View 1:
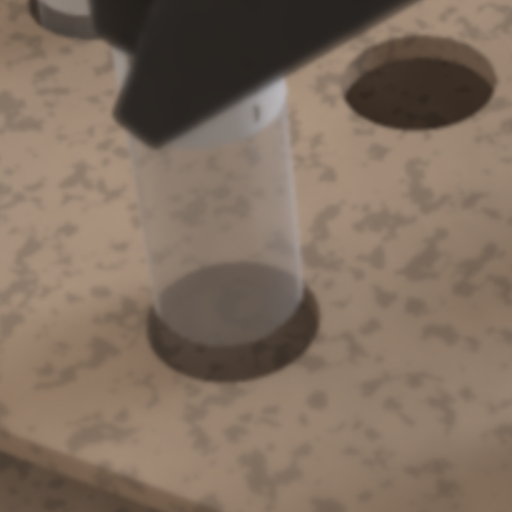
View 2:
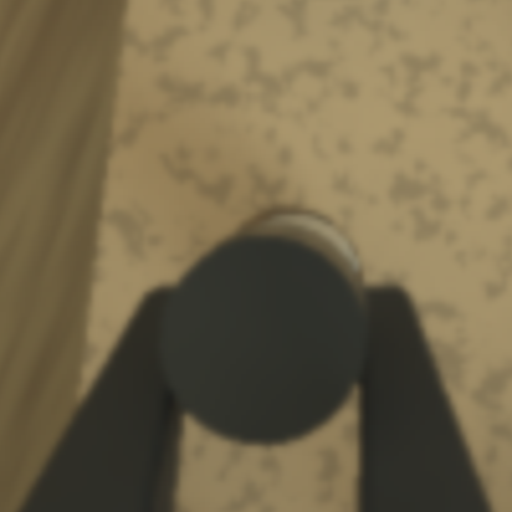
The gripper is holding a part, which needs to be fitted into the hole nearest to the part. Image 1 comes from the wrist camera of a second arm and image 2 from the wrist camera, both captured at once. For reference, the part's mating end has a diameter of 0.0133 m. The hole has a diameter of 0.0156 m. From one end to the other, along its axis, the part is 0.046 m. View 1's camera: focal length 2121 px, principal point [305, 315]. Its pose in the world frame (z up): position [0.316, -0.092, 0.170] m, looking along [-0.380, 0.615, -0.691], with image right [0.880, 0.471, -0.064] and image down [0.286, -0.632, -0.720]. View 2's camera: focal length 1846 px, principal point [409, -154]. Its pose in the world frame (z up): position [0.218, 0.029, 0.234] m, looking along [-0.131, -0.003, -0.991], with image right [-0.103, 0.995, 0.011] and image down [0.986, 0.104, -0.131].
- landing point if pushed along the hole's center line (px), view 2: [295, 278]
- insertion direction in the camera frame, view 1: [0.06, 0.72, 0.69]
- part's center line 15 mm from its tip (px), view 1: [212, 169]
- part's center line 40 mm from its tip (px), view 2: [268, 329]
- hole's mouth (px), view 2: [288, 283]
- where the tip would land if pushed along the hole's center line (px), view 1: [230, 313]
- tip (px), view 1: [228, 299]
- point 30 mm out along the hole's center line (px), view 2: [269, 319]
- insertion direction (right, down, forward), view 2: [-0.01, 0.13, 0.99]
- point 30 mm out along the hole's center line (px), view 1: [199, 48]
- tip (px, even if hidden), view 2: [294, 279]
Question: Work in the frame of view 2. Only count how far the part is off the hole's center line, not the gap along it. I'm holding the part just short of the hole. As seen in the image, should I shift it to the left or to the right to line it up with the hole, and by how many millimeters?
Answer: To the left, 0.7 mm
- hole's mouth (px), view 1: [233, 320]
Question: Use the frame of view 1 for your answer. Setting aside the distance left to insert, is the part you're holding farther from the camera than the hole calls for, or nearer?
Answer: Farther
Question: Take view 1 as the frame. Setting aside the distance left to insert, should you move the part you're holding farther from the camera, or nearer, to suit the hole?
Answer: Nearer
